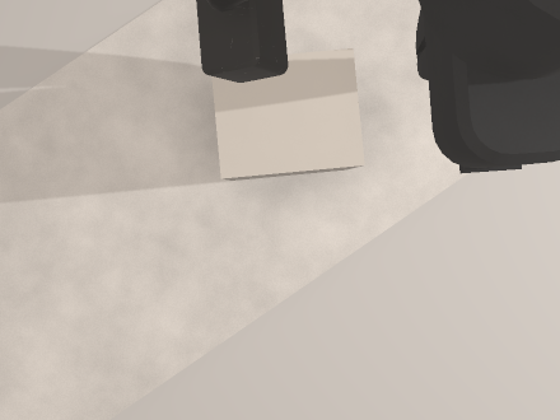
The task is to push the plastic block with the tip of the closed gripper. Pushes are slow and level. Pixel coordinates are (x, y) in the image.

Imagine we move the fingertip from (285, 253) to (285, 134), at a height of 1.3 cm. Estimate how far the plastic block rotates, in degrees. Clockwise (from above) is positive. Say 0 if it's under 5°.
0
